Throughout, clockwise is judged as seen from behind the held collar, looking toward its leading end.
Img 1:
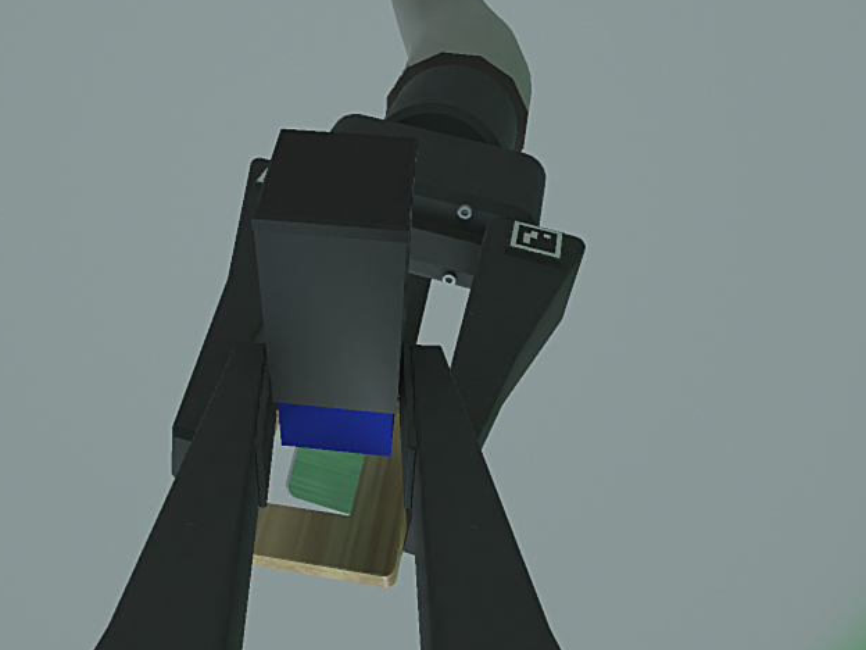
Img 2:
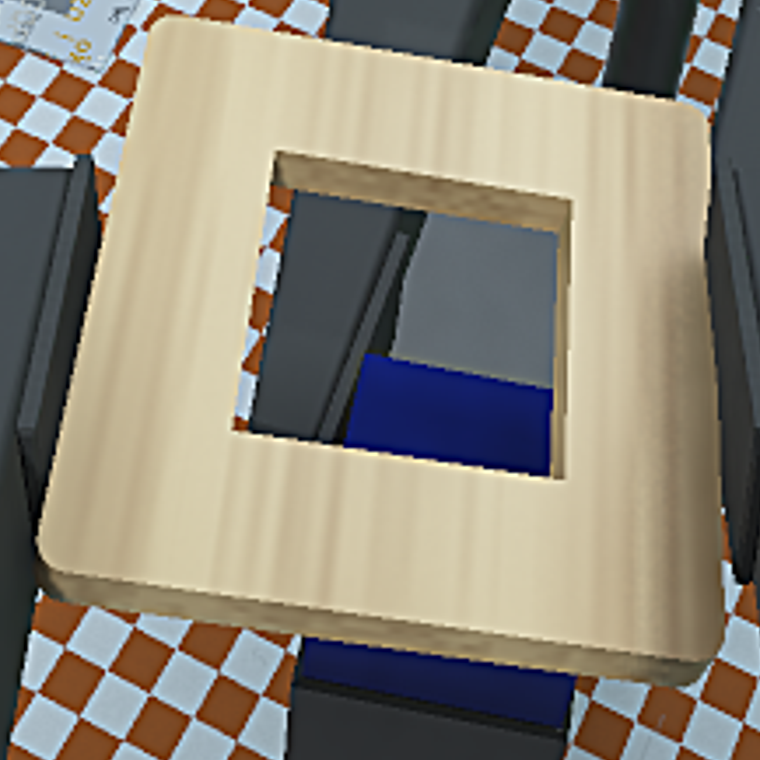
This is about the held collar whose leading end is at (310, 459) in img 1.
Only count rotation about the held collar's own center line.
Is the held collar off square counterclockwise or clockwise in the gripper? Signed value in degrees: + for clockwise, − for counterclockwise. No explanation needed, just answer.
4

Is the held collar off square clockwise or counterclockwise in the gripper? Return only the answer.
clockwise
